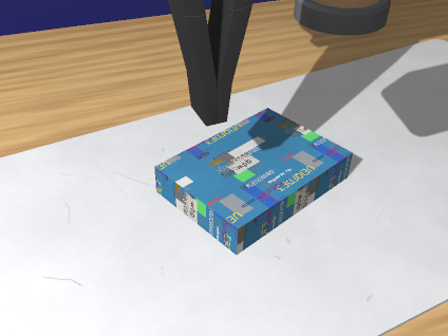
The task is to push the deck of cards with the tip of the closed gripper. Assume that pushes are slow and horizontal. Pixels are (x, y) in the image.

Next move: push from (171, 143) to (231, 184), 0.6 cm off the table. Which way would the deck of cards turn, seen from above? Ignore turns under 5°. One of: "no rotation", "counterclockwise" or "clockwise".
counterclockwise
